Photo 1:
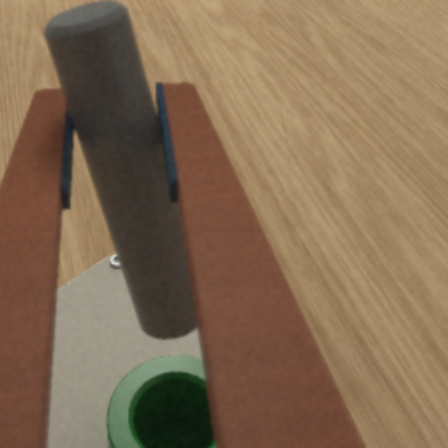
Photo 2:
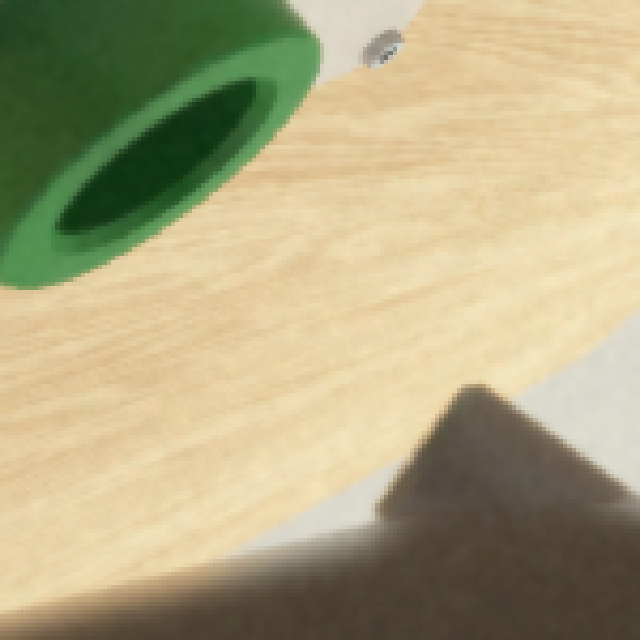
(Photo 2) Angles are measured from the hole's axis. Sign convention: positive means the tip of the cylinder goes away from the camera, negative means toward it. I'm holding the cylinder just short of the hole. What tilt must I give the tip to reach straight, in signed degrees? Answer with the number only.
6
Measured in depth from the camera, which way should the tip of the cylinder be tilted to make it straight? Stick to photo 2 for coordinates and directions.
Away from the camera
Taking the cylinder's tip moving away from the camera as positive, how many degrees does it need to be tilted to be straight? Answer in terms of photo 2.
6°
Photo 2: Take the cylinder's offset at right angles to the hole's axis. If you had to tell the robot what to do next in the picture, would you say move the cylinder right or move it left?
I'd say move it left.
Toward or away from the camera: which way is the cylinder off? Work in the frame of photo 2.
Away from the camera
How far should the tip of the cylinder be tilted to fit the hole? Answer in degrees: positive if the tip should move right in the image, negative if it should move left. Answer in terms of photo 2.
+15°
